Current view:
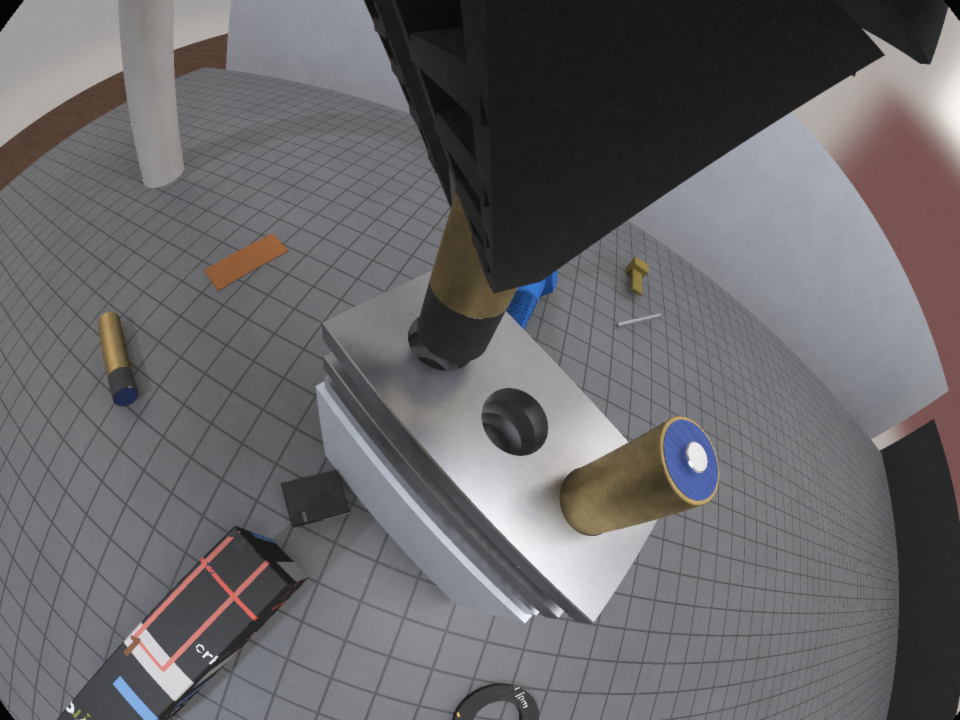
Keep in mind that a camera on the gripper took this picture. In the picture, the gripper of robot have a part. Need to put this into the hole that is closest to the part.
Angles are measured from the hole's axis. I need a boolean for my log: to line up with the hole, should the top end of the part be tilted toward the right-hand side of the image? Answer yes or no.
yes
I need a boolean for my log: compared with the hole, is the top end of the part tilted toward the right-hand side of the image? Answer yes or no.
no
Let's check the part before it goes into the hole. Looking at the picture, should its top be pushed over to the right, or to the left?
Right
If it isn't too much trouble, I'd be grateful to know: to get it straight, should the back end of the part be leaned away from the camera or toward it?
Toward
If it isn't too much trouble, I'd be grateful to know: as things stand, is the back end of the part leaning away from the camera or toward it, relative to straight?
Away
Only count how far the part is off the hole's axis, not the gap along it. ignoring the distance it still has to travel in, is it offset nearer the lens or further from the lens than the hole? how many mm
nearer the lens, 2.0 mm
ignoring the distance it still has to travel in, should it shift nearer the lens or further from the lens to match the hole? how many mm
further from the lens, 2.0 mm
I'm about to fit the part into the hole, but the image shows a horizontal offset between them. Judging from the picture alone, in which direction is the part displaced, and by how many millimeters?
Right, 1.8 mm.
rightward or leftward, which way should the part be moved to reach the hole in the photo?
leftward
